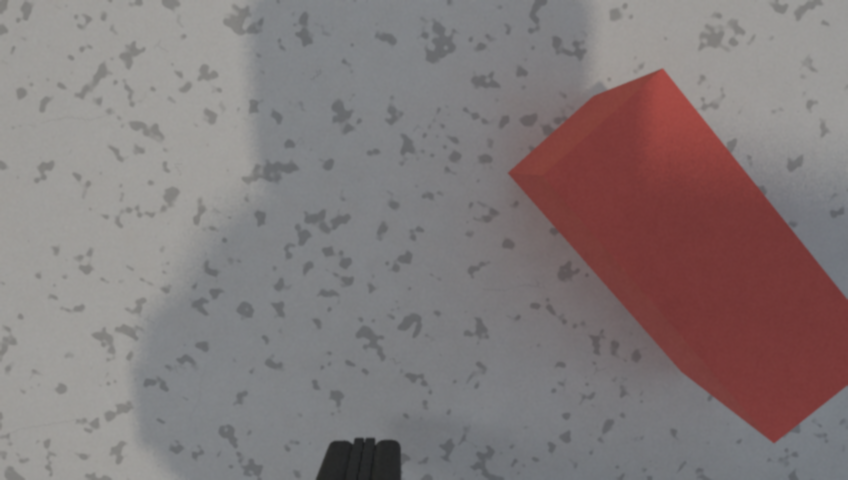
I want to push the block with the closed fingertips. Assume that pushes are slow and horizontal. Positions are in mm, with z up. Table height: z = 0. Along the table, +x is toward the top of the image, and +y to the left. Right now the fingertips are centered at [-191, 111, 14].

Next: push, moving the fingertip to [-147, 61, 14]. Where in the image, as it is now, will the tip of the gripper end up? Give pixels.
[637, 237]

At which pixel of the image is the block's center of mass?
[674, 251]

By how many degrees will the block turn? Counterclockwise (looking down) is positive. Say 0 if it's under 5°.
-24
